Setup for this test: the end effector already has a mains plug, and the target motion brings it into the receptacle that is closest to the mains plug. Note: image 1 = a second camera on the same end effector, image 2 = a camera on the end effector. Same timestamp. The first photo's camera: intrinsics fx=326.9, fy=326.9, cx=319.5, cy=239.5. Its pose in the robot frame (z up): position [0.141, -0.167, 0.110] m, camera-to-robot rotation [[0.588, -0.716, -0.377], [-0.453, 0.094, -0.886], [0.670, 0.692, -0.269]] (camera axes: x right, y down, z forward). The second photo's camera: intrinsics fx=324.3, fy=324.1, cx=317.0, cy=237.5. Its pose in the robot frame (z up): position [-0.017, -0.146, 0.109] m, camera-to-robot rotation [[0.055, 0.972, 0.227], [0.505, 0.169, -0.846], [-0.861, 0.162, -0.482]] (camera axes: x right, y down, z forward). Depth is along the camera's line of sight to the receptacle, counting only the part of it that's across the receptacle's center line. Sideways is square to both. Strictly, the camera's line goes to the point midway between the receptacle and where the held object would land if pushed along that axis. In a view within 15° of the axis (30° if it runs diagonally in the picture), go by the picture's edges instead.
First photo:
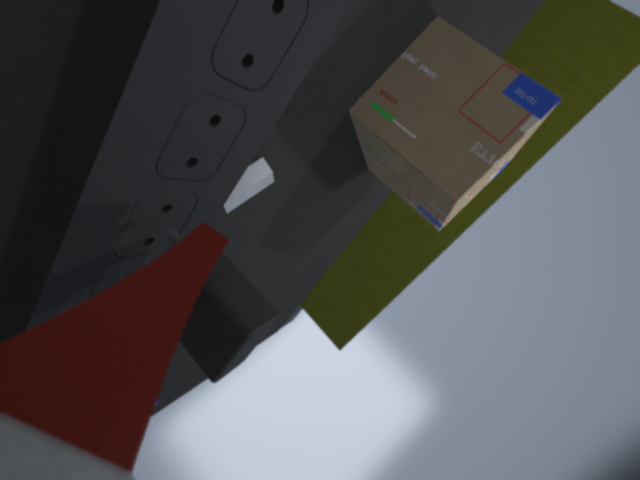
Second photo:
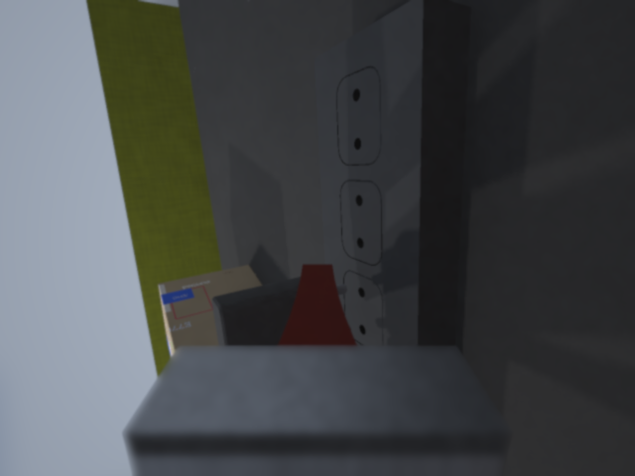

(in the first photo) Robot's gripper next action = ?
Swing the mains plug's back end 2 degrees left, pivoting on its tip. Turn it 6 degrees clockwise, as seen from its back end. Move the mains plug 4.5 mm right and 2.1 mm closer to the camera. Then push it straight in.
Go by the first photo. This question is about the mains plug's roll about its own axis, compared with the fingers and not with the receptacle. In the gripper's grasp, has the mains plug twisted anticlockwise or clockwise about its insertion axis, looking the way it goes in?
Anticlockwise
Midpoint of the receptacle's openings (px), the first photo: (157, 225)
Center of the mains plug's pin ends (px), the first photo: (161, 249)
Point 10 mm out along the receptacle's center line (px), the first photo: (170, 241)
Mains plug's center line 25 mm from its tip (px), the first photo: (198, 292)
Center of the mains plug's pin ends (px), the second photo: (347, 308)
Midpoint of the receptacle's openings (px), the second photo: (362, 311)
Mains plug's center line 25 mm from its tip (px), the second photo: (296, 324)
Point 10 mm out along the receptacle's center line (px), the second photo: (344, 317)
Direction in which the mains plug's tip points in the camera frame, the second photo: [0.88, -0.16, 0.44]
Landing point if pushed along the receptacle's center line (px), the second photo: (364, 303)
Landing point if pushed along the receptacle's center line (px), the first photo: (149, 233)
